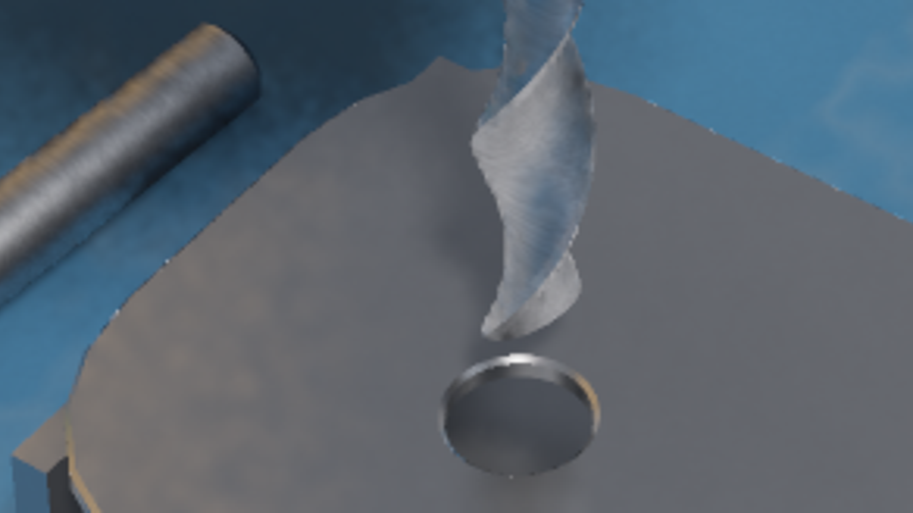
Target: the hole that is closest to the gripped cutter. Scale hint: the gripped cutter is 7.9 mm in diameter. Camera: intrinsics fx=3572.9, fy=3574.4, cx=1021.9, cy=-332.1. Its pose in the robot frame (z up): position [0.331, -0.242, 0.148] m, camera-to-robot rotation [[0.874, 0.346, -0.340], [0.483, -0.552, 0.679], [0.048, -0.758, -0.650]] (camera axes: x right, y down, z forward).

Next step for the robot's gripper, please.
Swing the gripped cutter's back end 3° away from the camera, pivoting on its leading end. Shift the gripped cutter 1.8 mm towards the camera. Then slide it straight in.
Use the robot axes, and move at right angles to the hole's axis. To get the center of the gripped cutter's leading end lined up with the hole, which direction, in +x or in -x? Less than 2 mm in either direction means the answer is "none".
none
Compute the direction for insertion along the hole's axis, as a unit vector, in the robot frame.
[0.00, -0.10, -0.99]
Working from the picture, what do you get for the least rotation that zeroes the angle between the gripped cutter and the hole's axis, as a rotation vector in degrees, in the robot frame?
[-3, -1, 0]
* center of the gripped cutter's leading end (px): (532, 307)
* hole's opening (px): (519, 414)
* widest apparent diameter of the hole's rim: 151 px
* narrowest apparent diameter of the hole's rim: 112 px
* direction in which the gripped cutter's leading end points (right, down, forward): [-0.09, 0.78, 0.62]
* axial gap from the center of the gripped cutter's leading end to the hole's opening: 8.3 mm
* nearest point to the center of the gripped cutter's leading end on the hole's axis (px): (520, 327)
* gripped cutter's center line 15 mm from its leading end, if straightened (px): (535, 140)
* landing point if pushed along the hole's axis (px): (530, 394)
